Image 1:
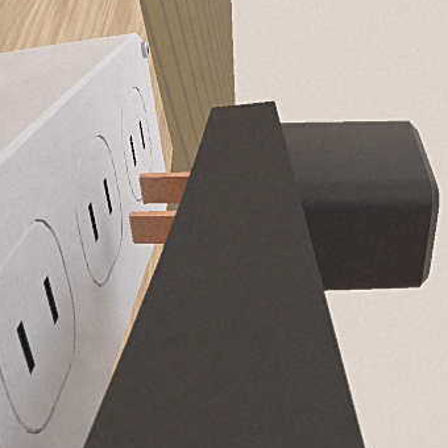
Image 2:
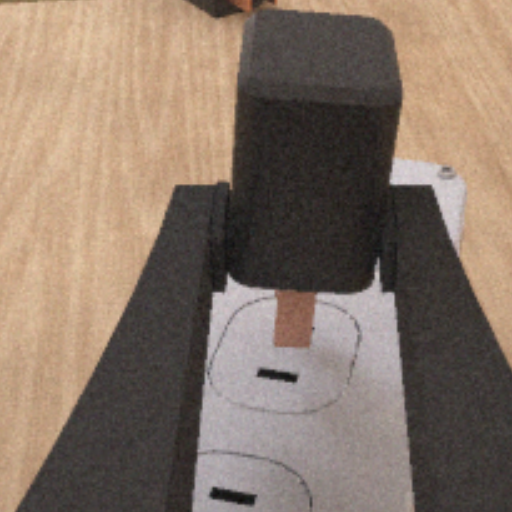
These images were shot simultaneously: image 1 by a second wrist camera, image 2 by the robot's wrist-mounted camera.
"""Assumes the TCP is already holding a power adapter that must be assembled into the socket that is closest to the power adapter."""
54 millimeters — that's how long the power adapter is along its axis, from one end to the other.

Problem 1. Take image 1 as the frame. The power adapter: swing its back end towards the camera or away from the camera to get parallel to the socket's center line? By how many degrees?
towards, 2°
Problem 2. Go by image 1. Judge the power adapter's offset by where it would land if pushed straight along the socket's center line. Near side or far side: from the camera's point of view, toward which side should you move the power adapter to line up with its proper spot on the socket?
Near side
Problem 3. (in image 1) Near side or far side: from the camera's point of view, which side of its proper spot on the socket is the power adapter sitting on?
Far side
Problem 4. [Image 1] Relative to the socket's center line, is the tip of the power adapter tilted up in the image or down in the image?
up
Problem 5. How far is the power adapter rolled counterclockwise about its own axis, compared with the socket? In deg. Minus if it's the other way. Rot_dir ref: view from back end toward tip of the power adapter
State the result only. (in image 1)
13
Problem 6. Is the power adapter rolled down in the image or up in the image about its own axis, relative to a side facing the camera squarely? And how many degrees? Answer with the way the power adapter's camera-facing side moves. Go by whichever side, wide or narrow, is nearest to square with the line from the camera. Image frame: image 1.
down, 35°
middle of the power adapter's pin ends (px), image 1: (136, 207)
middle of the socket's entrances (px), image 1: (100, 208)
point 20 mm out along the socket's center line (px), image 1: (204, 198)
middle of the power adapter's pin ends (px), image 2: (291, 321)
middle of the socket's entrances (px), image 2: (286, 351)
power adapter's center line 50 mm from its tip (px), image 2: (318, 70)
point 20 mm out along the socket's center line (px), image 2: (284, 264)
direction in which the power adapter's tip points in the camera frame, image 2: [-0.09, 0.88, 0.48]
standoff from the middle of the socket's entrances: 6.6 mm
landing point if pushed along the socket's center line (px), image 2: (292, 348)
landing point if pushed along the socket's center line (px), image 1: (102, 210)
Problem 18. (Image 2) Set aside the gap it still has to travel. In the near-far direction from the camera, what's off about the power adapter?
It's too far from the camera.
